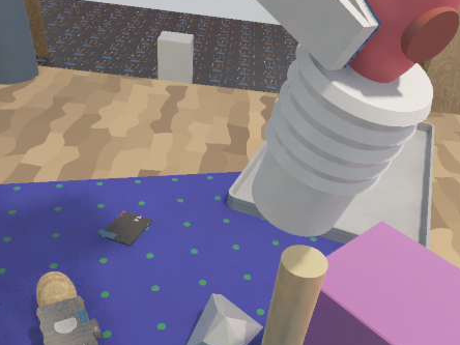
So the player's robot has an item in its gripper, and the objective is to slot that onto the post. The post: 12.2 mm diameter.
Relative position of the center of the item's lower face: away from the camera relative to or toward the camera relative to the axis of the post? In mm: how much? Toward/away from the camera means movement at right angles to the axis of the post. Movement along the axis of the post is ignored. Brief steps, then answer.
Bottom at (295,199), post at (304,260)
Gap along the axis ≈ 13.1 mm
Pushed straight on, it lands at (286,239)
Its miss has a component of 16.1 px away from the camera
Scale that way ≈ 2.47 px/mm
Offset = 16.1 / 2.47 = 6.5 mm
Answer: 6.5 mm away

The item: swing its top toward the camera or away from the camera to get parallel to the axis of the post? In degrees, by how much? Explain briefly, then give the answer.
If it were straight, the item would be seen about 56° from end-on
It's seen about 47° from end-on
Its top leans 56 - 47 = 9° toward the camera, so its bottom points away from the camera
Answer: 9° away

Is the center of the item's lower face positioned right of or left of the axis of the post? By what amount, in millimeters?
6.0 mm left

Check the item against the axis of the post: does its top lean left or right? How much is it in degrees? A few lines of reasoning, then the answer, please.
Bottom at (295,199)
30 mm back along its center line: (351,99)
If it were straight, that would be at (322,78)
The difference has a component of 32.8 px right
At about 5.09 px/mm, that's 32.8 / 5.09 = 6.4 mm
Its top leans asin(6.4 / 30) = 12° that way, so its bottom points left
Answer: 12° right
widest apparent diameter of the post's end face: 48 px
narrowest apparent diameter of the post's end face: 31 px
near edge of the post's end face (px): (301,276)
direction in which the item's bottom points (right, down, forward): [-0.27, 0.56, 0.78]
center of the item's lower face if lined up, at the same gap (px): (315,220)
